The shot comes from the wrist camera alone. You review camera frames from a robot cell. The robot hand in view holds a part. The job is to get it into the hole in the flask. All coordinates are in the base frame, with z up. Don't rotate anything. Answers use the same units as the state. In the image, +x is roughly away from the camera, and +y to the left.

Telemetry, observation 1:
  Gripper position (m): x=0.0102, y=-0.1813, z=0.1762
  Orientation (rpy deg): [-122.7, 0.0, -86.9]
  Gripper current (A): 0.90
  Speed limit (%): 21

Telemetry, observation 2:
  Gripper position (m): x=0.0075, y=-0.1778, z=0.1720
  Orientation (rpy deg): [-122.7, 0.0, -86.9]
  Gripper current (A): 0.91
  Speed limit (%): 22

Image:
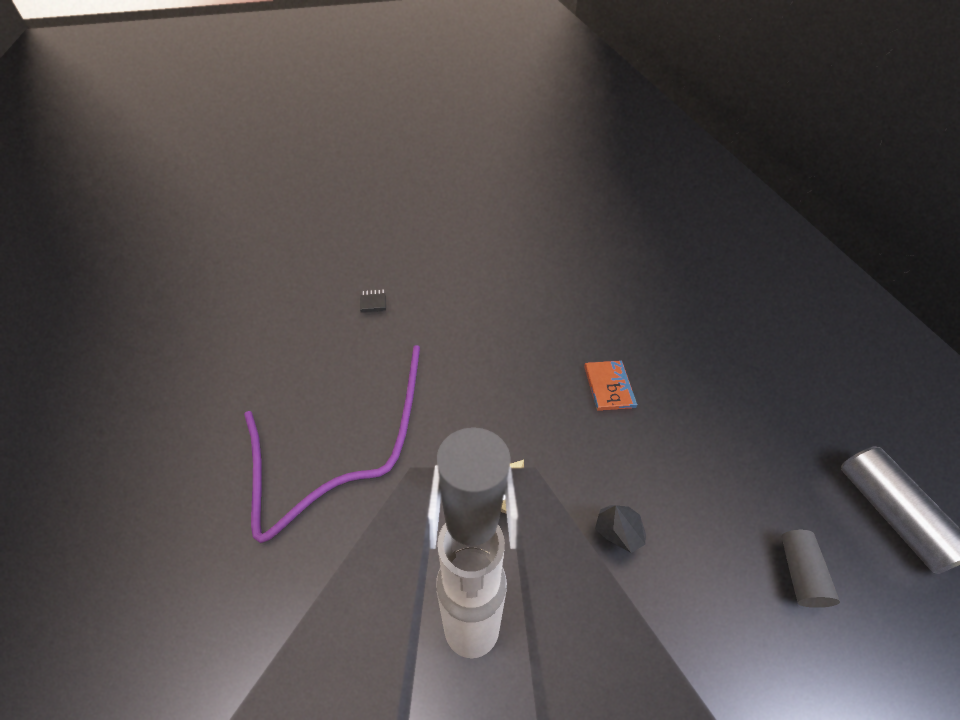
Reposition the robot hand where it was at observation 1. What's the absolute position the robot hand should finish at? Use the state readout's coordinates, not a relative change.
x=0.0102, y=-0.1813, z=0.1762
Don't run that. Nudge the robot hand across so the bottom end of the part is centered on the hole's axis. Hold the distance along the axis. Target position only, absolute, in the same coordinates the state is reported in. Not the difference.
x=0.0077, y=-0.1775, z=0.1720
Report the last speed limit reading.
22%
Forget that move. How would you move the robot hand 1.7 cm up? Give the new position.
x=0.0075, y=-0.1778, z=0.1890
